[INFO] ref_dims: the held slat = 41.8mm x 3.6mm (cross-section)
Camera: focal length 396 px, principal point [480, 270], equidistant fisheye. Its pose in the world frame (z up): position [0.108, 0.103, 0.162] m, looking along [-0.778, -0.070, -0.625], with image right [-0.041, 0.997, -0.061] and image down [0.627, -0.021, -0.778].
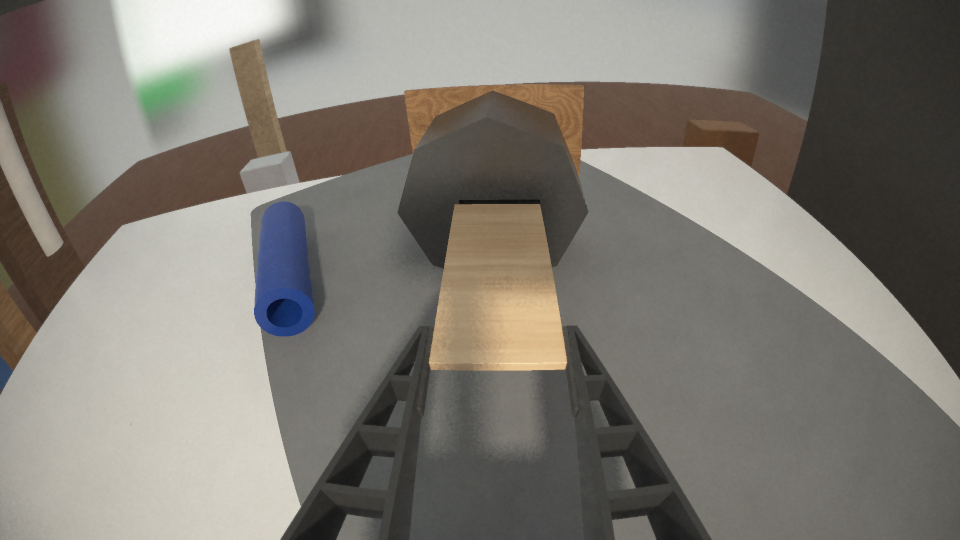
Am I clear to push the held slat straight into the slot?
Not yet. Swing the held slat's back end 3° left, pivoting on its leading end. Shift the held slat 1.0 mm right and 5.4 mm to the far side. Then push it straight in.

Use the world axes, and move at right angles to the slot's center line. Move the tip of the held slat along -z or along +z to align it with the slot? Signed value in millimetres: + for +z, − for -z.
-5.4

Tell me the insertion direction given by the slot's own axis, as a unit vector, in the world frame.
[-1.00, 0.04, 0.00]

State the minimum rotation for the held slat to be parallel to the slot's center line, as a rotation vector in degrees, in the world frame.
[0, 0, -3]

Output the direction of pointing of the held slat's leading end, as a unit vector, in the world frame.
[-1.00, -0.01, 0.00]
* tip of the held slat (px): [497, 206]
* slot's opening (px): [499, 203]
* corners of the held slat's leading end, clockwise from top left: [454, 204], [539, 203], [539, 210], [455, 210]
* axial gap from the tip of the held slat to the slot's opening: 13.0 mm
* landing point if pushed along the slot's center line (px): [498, 194]
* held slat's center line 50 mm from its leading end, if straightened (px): [490, 271]
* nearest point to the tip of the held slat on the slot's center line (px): [498, 216]
